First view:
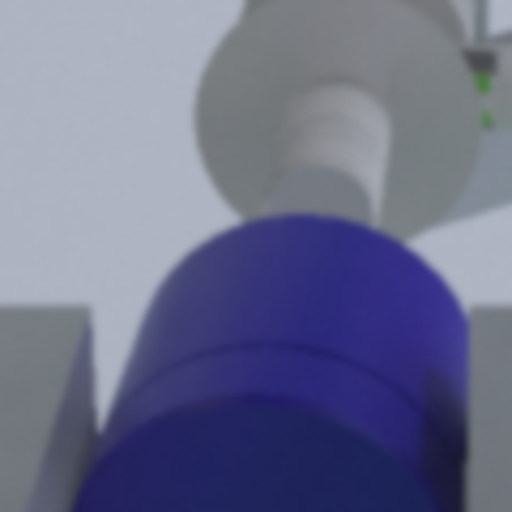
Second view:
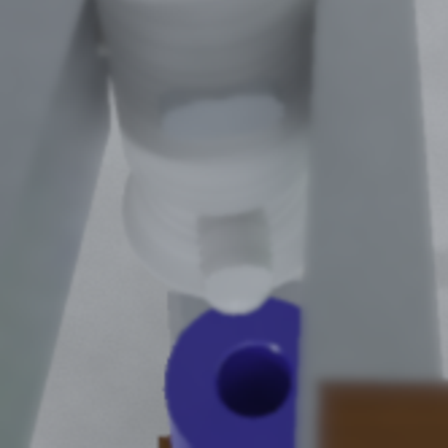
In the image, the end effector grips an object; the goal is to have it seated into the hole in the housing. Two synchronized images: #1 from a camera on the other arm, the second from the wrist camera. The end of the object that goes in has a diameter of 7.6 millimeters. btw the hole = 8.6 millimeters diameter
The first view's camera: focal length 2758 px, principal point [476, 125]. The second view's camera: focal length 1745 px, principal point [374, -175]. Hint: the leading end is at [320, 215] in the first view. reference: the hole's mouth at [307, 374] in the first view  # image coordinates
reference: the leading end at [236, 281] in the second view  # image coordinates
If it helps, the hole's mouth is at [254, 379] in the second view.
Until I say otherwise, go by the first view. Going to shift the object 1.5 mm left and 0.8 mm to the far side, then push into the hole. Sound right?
No. That move goes the wrong way. Move the object 1.5 mm right and 0.8 mm to the far side. Then guide it straight in.
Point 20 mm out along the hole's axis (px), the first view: [337, 242]
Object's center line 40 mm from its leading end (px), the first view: [359, 18]
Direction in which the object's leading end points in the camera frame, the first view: [-0.03, 0.36, -0.93]
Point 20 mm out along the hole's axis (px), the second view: [249, 299]
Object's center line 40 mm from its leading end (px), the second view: [214, 66]
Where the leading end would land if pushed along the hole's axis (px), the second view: [243, 369]
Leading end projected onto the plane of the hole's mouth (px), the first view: [285, 356]

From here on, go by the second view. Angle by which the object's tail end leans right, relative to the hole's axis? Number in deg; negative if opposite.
-1

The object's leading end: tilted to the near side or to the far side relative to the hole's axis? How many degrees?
Near side, 1°
